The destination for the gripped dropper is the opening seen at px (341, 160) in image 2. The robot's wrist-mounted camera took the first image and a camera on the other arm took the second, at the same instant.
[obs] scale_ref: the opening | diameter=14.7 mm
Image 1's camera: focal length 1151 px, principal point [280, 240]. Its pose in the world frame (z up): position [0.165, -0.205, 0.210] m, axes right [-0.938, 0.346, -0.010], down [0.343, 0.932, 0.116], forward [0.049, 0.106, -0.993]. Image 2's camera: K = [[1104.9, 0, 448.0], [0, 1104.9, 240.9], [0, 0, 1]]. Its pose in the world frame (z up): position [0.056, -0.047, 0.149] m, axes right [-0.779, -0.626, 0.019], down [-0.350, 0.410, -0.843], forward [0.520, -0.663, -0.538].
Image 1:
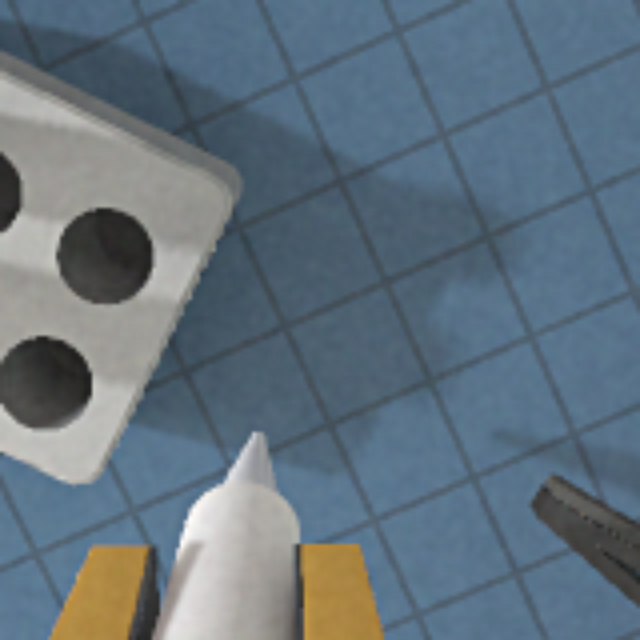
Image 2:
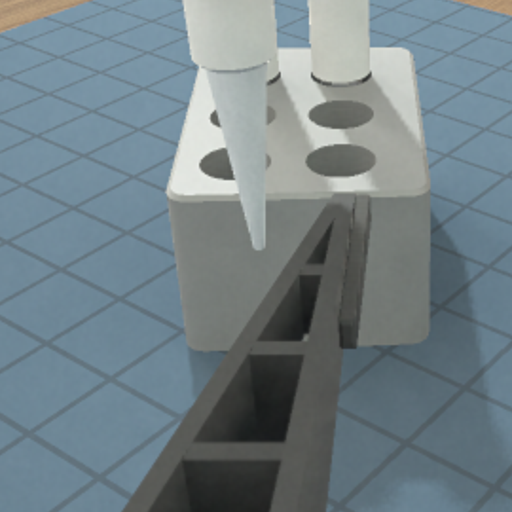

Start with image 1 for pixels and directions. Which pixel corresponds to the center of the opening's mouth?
[105, 256]

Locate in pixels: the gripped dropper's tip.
[258, 438]

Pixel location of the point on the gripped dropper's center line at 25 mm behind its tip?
[248, 498]

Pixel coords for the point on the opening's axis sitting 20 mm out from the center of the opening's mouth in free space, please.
[81, 276]

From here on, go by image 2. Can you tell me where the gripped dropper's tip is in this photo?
[259, 247]

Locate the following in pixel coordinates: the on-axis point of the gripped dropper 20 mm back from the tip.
[246, 149]

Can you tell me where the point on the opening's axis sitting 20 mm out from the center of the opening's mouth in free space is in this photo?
[337, 71]

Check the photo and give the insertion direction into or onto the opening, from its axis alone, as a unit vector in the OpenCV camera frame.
[-0.02, 0.84, 0.54]

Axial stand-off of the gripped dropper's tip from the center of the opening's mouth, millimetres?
0.2 mm

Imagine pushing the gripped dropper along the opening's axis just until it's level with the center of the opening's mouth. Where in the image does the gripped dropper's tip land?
[259, 248]

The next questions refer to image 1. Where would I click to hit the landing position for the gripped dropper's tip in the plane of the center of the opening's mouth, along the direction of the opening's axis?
[258, 437]

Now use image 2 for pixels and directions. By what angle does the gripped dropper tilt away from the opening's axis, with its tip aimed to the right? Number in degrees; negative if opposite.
2.0

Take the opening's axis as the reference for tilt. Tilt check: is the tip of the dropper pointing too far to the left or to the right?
right

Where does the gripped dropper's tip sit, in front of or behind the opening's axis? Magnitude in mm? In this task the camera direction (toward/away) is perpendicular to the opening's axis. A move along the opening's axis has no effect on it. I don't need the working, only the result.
32.0 mm in front

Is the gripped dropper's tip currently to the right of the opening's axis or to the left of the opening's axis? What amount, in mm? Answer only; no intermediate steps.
16.7 mm left

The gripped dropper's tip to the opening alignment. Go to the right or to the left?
Right

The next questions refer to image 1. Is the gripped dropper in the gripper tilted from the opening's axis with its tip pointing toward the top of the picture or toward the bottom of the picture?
Up

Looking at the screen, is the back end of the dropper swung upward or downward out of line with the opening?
downward
